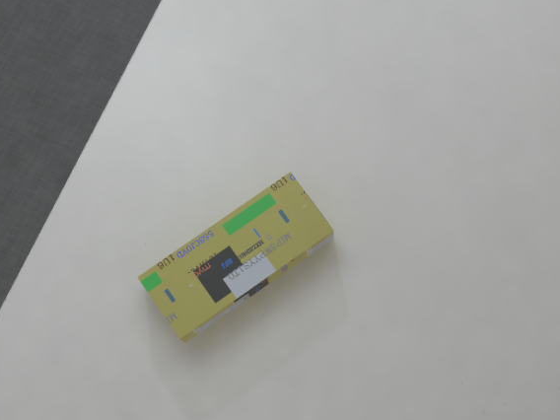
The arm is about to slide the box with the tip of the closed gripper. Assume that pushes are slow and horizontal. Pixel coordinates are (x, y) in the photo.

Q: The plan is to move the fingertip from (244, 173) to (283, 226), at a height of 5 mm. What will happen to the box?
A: It slides, and turns clockwise by about 25° (seen from above).
